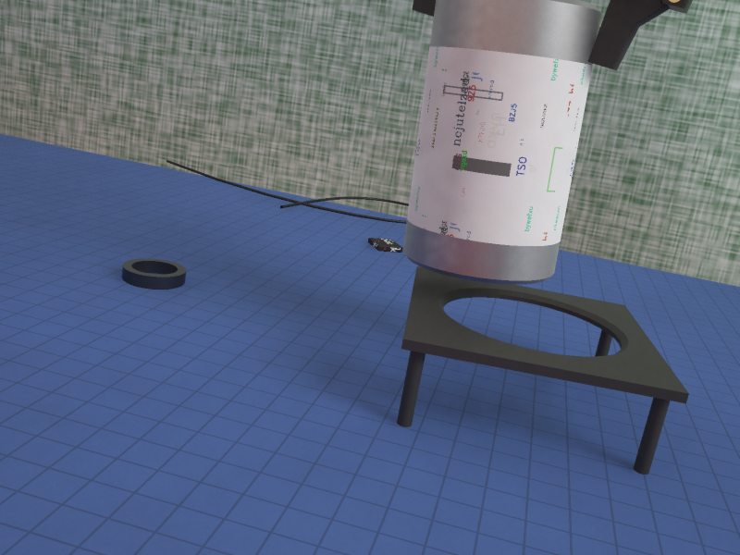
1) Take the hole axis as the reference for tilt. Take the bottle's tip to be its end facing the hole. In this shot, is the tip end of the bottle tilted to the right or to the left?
It's tilted to the right.
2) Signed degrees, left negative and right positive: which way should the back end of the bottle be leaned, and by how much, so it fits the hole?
+3°
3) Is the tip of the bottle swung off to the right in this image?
Yes.
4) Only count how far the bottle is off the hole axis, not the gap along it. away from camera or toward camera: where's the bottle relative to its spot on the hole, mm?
away from camera, 17 mm
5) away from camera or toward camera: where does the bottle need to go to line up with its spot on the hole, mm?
toward camera, 17 mm
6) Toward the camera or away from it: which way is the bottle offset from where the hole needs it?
Away
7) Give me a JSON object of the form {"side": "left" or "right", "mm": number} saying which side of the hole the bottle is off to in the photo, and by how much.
{"side": "left", "mm": 24}
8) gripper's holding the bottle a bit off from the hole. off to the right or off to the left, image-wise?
to the left
